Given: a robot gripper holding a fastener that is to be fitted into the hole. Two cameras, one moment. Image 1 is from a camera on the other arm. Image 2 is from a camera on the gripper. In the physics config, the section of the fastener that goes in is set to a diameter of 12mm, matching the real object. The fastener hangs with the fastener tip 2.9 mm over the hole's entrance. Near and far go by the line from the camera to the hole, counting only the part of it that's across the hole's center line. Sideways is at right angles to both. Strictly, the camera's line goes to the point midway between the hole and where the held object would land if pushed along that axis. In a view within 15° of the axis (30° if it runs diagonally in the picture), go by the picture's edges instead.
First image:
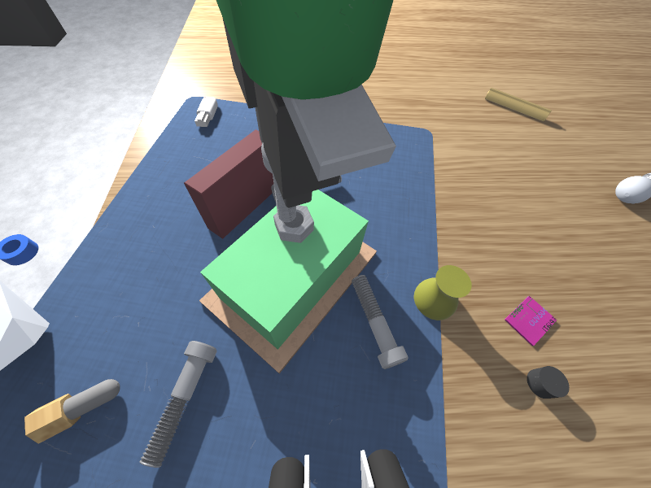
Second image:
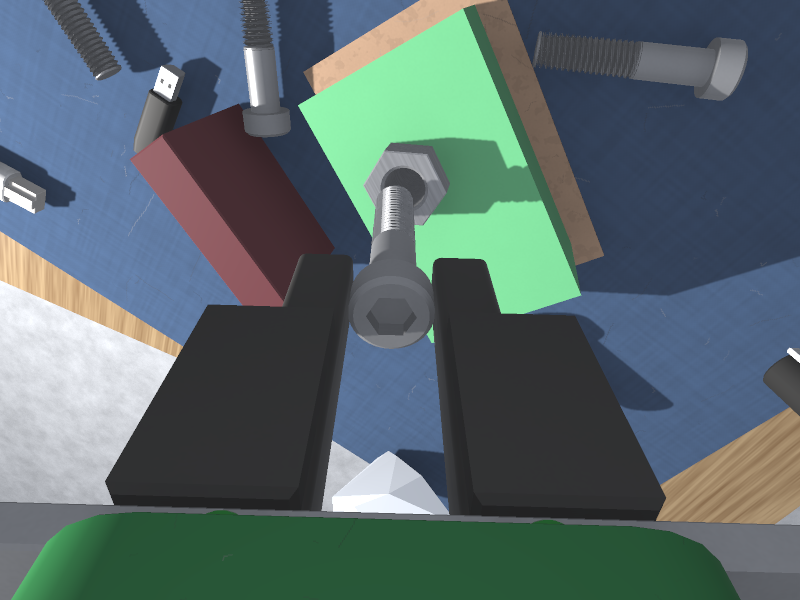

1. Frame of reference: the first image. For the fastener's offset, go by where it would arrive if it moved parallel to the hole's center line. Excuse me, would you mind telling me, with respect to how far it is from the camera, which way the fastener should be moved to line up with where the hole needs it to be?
Nearer the camera
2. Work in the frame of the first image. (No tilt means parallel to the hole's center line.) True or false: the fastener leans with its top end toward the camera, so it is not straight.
True
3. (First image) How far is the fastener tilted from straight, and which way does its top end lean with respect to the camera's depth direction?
10.9 degrees, top end toward the camera
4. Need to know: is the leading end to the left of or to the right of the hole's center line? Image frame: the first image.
Left
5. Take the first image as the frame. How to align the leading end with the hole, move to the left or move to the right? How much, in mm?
Right, 4 mm
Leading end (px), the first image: (286, 214)
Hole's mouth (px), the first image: (293, 218)
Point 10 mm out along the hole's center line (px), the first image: (292, 208)
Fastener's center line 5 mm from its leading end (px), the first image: (286, 210)
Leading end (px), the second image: (394, 202)
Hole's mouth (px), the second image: (404, 189)
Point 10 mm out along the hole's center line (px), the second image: (397, 200)
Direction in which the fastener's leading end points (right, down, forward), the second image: [0.01, -0.53, 0.85]
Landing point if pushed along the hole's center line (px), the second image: (396, 199)
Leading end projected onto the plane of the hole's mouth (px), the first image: (287, 217)
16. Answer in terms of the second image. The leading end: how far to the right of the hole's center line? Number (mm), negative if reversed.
0
